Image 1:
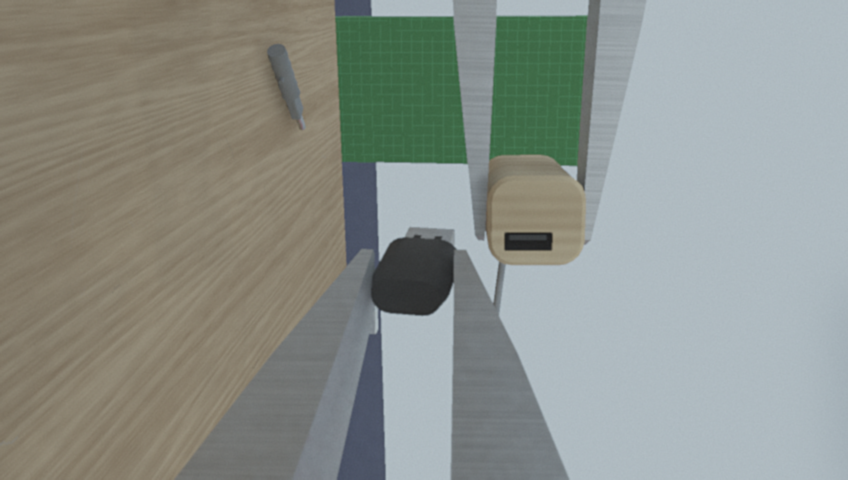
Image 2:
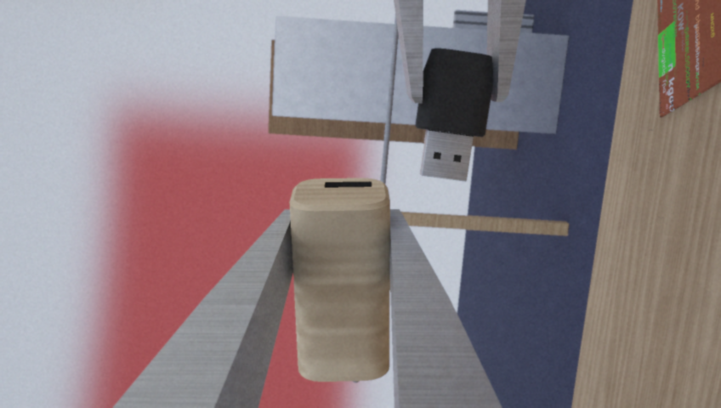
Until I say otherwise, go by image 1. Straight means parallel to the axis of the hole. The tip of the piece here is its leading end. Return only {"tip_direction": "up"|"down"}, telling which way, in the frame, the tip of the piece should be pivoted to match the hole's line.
{"tip_direction": "down"}

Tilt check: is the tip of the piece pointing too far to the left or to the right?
right

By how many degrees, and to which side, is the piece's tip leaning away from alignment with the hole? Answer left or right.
9 degrees, right

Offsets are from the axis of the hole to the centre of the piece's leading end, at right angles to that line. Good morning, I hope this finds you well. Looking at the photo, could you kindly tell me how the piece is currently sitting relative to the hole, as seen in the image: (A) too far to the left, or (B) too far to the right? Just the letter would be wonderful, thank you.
A

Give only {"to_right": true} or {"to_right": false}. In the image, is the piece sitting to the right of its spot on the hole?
{"to_right": false}

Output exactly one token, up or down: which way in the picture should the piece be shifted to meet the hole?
down

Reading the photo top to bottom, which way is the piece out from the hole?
Toward the top
